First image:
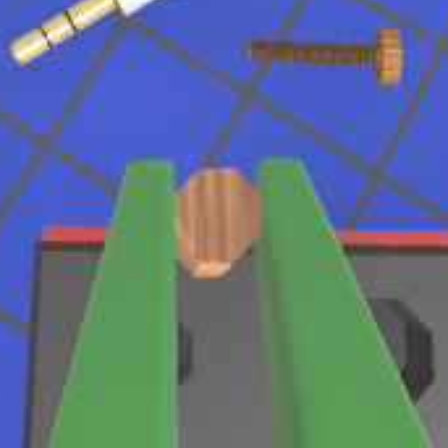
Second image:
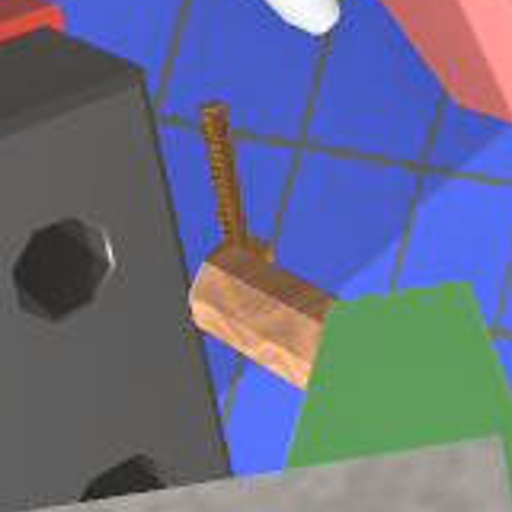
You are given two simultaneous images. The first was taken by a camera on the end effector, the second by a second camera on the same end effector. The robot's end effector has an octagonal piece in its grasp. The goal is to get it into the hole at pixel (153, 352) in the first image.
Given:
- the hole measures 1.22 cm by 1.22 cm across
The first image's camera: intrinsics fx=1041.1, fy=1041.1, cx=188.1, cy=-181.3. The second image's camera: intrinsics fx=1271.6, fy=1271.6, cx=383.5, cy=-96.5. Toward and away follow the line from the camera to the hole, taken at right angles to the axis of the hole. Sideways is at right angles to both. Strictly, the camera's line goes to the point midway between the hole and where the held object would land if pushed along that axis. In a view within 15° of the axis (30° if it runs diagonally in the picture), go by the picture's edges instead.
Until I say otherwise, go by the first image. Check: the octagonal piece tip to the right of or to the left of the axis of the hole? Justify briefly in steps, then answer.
Tip at x=206, y=240, hole at x=153, y=352
Gap along the axis ≈ 8.0 mm
Pushed straight in, it lands at x=205, y=240
Its miss has a component of 51.2 px to the right
Scale that way ≈ 5.9 px/mm
Offset = 51.2 / 5.9 = 8.7 mm
=> right
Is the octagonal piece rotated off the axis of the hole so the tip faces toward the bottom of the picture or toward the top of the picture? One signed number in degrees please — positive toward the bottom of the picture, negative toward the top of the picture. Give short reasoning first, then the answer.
Tip at x=206, y=240
30 mm back along its center line: x=213, y=225
If it were straight, that would be at x=211, y=240
The difference has a component of 15.8 px toward the top of the picture
At about 7.74 px/mm, that's 15.8 / 7.74 = 2.0 mm
Its back end leans asin(2.0 / 30) = 4° that way, so its tip points toward the bottom of the picture
=> 4
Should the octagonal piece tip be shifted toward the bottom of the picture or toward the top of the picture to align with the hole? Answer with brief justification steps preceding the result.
Tip at x=206, y=240, hole at x=153, y=352
Gap along the axis ≈ 8.0 mm
Pushed straight in, it lands at x=205, y=240
Its miss has a component of 112.4 px toward the top of the picture
Scale that way ≈ 6.48 px/mm
Offset = 112.4 / 6.48 = 17.3 mm
=> down
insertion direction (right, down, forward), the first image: [-0.01, 0.37, 0.93]
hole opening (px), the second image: x=64, y=268
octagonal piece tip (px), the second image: x=225, y=289
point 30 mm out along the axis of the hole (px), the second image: x=175, y=357
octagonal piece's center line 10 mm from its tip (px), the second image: x=270, y=313
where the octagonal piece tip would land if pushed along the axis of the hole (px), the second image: x=196, y=269
